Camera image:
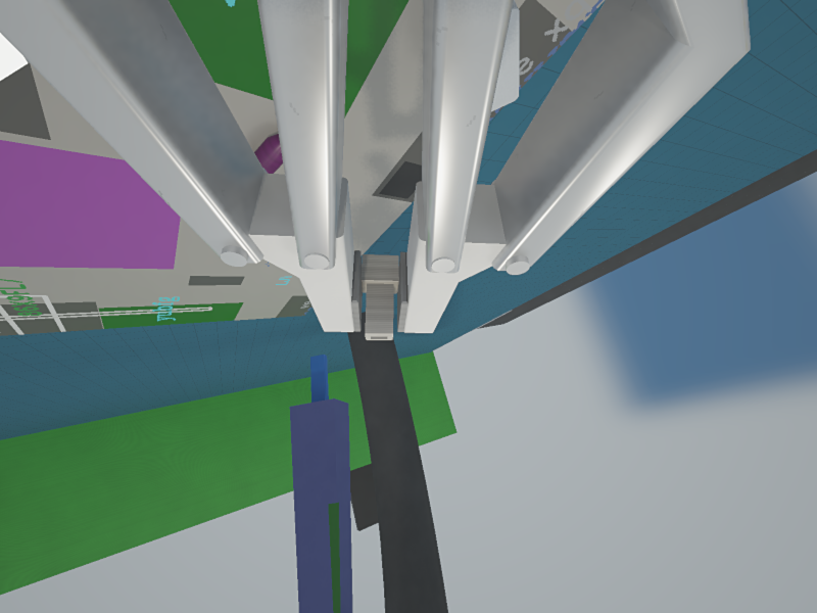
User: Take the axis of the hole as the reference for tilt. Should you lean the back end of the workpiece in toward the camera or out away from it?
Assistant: away
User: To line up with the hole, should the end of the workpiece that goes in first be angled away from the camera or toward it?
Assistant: toward
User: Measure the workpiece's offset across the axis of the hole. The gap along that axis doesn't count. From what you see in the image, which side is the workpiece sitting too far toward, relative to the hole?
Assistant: The left
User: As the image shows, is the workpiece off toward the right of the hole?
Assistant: No
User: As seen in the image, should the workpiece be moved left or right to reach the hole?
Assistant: Right
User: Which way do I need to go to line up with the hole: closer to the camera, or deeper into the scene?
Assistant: Closer to the camera.
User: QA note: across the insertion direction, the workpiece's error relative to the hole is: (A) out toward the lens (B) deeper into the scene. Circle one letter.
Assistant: B
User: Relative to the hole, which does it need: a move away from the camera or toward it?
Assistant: toward
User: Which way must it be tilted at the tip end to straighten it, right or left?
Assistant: right
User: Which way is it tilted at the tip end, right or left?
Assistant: left
